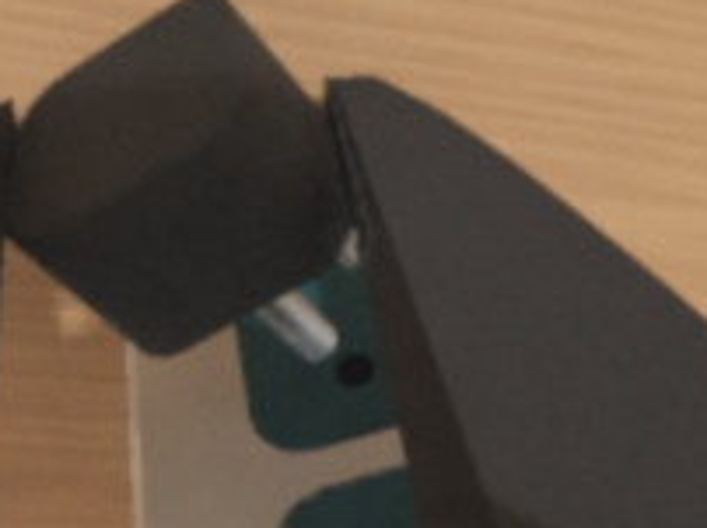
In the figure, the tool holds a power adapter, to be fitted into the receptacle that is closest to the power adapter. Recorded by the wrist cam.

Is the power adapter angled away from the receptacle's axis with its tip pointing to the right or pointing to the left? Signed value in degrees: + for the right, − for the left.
19
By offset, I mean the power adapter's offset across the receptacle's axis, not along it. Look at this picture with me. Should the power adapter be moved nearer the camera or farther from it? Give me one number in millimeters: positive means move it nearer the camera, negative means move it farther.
-3.7 mm
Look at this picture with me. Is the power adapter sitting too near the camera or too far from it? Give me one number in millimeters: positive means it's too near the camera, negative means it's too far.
+3.7 mm
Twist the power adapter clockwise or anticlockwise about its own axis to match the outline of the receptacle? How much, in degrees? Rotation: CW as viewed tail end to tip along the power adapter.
Anticlockwise, 2°
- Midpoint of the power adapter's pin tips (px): [313, 306]
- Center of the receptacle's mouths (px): [345, 333]
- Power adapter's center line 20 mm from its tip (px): [217, 209]
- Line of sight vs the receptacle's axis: 40°
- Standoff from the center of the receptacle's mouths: 10.9 mm
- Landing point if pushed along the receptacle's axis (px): [332, 362]
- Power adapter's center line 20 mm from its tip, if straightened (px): [273, 187]
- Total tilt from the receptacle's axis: 19°
